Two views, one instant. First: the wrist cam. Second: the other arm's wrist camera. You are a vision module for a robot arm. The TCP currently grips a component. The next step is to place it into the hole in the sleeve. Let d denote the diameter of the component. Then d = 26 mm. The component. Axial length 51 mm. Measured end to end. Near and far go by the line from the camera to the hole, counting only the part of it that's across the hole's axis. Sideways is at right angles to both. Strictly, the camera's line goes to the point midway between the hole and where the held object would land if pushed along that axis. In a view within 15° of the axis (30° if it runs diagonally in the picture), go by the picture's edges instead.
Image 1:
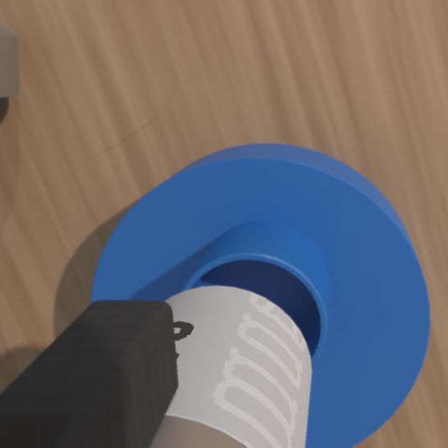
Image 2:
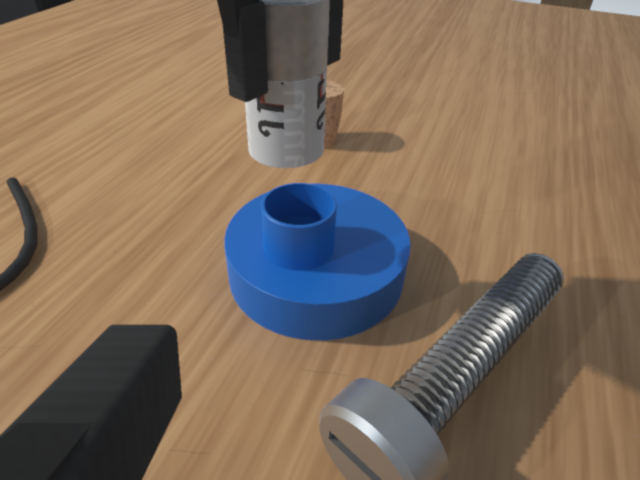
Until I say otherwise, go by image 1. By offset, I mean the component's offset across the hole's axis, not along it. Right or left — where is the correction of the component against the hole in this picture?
Right
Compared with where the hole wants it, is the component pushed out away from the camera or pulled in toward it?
Pulled in
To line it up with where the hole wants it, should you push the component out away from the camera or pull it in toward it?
Push out
